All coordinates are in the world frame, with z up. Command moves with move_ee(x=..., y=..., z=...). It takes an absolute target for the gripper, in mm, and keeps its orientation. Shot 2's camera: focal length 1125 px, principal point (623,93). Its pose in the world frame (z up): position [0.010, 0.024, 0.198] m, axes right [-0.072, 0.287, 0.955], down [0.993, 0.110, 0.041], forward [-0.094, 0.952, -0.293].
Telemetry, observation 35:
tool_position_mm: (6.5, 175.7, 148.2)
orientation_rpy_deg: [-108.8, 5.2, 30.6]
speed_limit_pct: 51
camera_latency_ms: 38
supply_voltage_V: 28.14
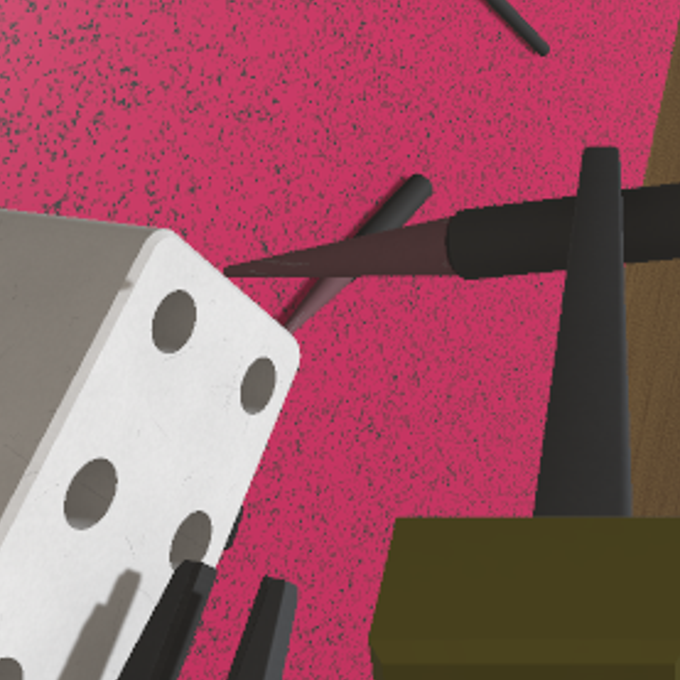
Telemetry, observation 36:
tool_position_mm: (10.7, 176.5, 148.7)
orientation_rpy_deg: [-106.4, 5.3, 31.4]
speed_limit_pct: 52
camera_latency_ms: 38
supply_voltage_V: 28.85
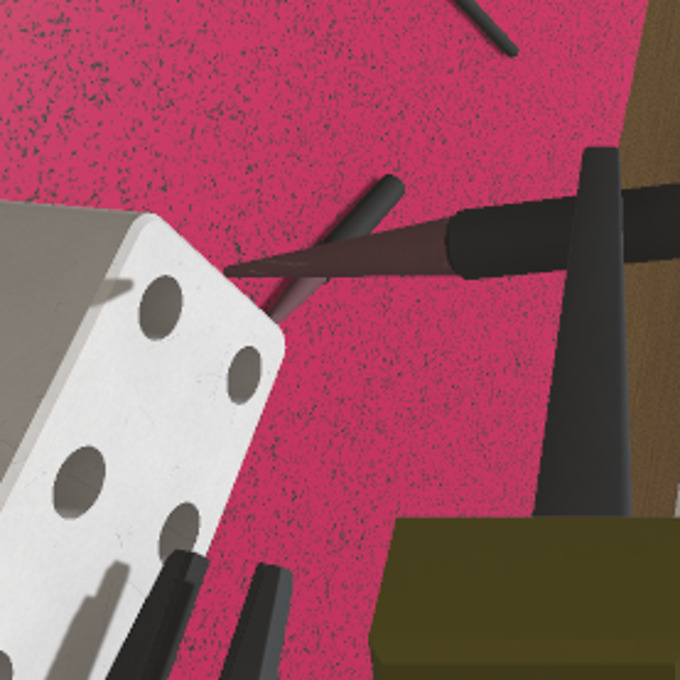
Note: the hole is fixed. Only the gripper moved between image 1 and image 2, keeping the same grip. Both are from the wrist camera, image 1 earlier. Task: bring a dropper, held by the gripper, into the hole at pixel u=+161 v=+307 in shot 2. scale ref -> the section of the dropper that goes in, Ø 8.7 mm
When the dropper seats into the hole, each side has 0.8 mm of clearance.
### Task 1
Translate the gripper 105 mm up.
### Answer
move_ee(x=10.7, y=176.5, z=253.7)
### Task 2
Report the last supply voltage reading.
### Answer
28.85 V
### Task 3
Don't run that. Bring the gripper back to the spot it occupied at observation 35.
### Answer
move_ee(x=6.5, y=175.7, z=148.2)
